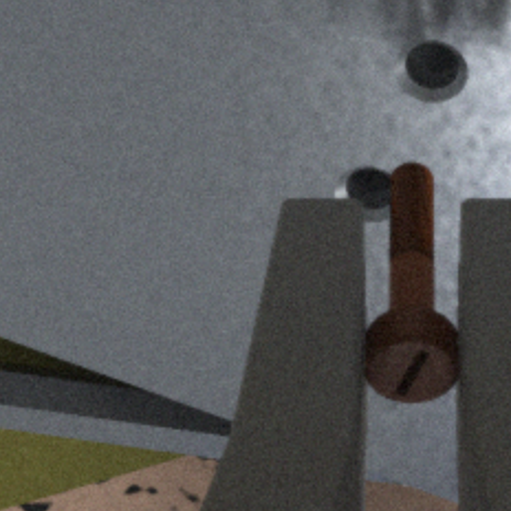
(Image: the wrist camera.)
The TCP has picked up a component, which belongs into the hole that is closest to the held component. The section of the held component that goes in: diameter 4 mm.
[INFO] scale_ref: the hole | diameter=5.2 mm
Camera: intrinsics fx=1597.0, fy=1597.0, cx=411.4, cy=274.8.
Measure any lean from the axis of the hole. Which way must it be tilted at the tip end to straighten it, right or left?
right
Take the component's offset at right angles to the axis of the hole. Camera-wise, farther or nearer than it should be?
Farther
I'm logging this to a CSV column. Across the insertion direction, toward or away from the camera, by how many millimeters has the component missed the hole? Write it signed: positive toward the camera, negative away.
-4
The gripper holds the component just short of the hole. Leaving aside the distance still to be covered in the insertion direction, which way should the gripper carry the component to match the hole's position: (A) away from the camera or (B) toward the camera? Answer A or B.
B
